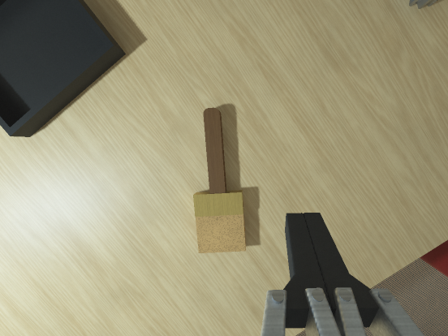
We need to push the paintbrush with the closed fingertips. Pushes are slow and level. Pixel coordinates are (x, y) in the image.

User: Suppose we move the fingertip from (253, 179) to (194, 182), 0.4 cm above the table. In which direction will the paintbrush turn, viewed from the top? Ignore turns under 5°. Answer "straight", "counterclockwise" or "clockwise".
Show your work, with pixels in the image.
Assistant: In the image, it goes mostly left.
The center of mass is at (218, 197).
The push's line passes above the center of mass.
Pushing left, above the center of mass, turns it counterclockwise.
Answer: counterclockwise
